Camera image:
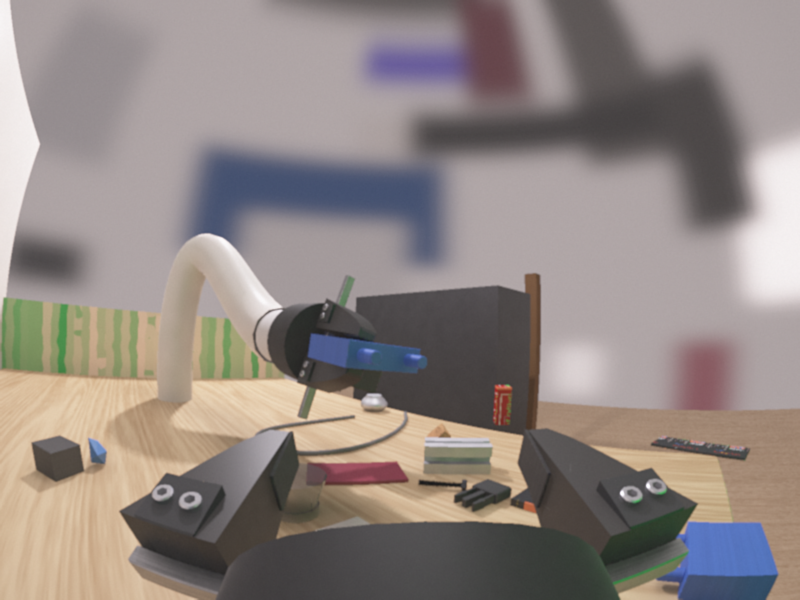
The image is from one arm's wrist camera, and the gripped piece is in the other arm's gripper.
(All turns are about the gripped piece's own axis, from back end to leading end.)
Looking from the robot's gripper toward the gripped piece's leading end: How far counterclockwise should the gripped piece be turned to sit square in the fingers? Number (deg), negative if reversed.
12
